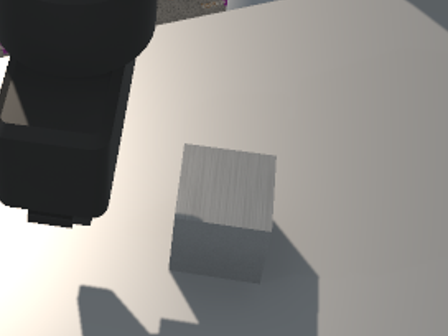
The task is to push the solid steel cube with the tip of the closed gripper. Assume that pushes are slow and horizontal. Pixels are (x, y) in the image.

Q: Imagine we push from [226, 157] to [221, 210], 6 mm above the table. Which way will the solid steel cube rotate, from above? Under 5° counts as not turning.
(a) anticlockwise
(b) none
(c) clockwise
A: b
